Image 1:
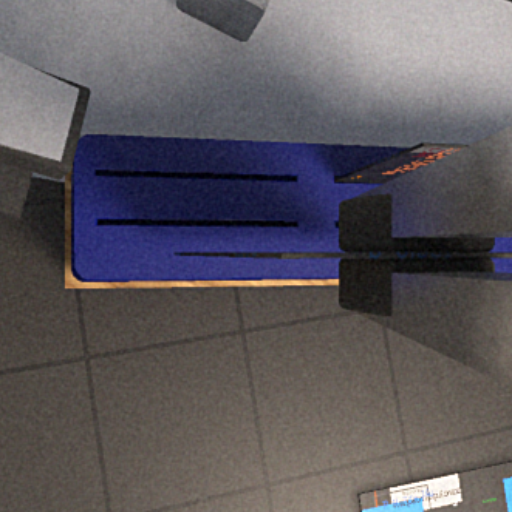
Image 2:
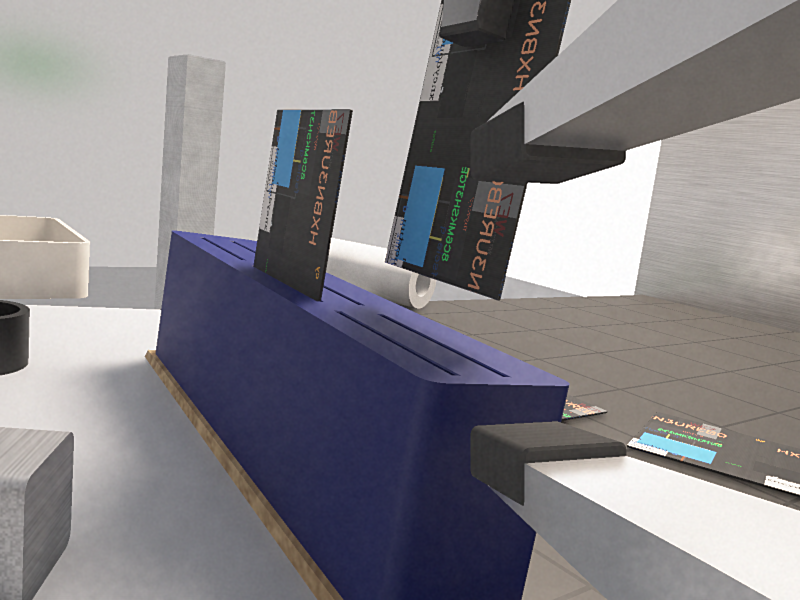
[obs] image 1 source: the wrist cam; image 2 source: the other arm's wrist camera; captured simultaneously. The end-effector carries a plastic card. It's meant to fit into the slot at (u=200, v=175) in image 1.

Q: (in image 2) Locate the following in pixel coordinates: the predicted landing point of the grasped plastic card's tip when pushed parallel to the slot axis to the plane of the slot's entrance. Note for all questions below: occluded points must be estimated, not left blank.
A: [426, 325]
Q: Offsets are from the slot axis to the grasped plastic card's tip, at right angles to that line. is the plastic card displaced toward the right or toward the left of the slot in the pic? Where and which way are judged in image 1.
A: toward the right
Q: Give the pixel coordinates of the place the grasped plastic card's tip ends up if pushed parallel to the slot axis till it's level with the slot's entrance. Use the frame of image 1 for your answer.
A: [265, 255]
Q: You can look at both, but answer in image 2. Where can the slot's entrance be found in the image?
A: [388, 338]
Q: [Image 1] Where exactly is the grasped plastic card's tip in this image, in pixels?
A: [278, 253]
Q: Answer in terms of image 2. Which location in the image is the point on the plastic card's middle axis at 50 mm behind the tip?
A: [478, 87]
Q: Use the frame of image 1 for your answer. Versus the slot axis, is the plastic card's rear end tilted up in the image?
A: No
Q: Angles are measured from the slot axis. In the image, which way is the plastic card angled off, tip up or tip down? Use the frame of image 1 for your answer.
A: Tip up
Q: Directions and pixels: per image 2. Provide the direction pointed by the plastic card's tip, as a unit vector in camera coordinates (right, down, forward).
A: [-0.21, 0.97, 0.11]
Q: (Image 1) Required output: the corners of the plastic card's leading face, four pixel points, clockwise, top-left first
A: [179, 251], [369, 251], [369, 255], [179, 255]
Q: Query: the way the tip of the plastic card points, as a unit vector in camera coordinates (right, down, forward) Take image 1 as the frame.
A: [-0.29, 0.00, 0.96]
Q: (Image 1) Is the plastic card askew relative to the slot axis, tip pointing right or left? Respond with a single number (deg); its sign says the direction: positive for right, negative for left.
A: -1
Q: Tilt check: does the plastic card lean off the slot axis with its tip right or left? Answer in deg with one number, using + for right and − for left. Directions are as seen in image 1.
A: -1
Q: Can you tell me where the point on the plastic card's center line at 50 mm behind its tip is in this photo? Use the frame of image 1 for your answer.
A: [356, 254]
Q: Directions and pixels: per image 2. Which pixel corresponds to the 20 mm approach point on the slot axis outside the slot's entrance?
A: [404, 252]
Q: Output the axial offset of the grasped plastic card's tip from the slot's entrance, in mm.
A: 12.3 mm
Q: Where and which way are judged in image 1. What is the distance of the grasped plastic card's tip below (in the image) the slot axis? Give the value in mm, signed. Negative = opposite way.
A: 21.4
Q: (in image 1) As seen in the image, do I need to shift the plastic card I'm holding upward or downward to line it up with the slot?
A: upward
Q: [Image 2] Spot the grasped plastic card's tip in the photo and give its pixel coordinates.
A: [435, 279]
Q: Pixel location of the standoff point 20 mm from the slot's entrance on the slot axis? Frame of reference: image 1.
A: [215, 163]
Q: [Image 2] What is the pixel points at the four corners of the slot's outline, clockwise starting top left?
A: [336, 311], [341, 311], [456, 374], [450, 373]
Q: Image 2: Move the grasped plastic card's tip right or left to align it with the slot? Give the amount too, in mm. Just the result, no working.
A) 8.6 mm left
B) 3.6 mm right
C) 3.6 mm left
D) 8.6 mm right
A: A
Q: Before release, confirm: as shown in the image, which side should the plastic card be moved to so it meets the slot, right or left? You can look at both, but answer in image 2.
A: Left
